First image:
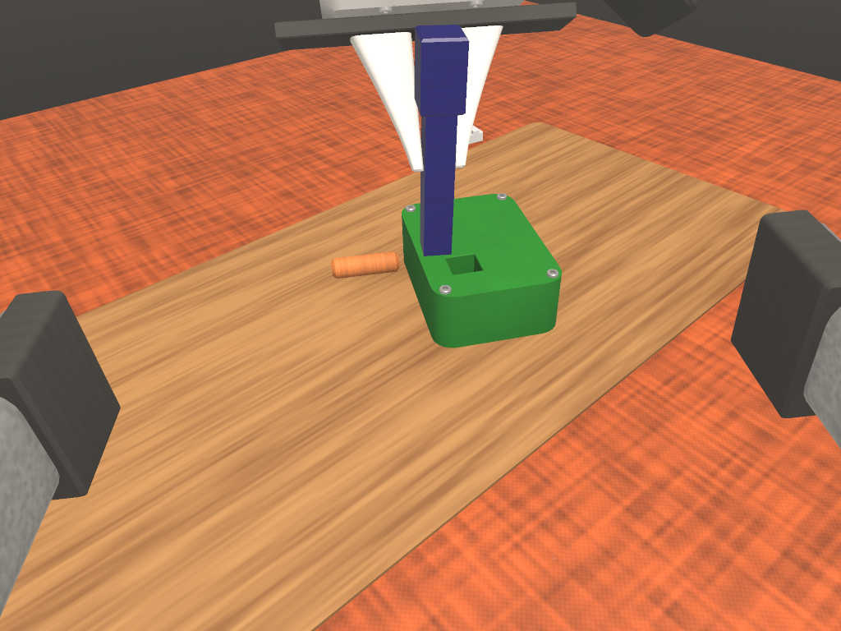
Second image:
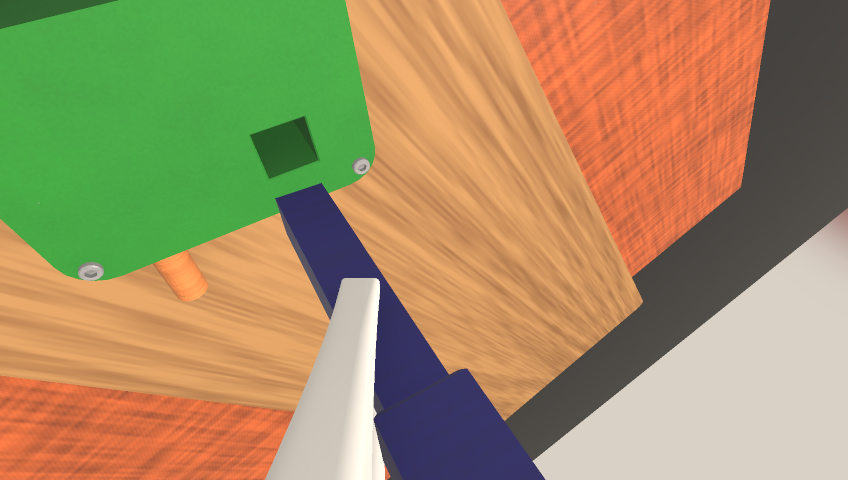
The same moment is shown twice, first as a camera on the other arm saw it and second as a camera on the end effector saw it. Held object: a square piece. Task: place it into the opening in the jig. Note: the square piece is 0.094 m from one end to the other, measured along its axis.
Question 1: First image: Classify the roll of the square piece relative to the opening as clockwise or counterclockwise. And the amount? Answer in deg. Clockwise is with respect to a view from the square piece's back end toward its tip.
clockwise, 5°
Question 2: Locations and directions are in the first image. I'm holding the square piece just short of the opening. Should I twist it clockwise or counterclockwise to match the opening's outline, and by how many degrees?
Counterclockwise, 5 degrees.
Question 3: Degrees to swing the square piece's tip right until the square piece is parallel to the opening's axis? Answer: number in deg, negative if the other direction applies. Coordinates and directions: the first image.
2
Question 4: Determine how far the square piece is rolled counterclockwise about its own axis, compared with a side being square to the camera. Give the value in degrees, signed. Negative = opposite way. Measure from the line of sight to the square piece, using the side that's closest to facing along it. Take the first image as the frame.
10
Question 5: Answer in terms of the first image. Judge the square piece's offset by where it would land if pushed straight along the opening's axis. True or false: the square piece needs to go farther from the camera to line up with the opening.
True
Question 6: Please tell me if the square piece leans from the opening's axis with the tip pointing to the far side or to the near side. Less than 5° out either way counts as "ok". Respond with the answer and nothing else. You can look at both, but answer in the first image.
ok
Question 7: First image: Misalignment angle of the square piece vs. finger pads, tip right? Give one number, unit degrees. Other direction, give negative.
-2
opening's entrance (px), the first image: (463, 263)
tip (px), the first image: (435, 248)
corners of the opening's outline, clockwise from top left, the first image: (445, 257), (474, 253), (483, 270), (452, 274)
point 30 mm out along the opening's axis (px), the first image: (464, 205)
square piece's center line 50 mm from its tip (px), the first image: (438, 144)
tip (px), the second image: (303, 208)
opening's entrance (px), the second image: (286, 149)
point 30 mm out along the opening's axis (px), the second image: (325, 217)
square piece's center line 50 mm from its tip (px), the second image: (383, 347)
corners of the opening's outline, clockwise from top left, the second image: (250, 135), (304, 117), (318, 161), (269, 179)
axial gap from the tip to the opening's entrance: 9.2 mm
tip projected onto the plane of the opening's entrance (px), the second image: (293, 189)
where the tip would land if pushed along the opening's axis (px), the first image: (435, 265)
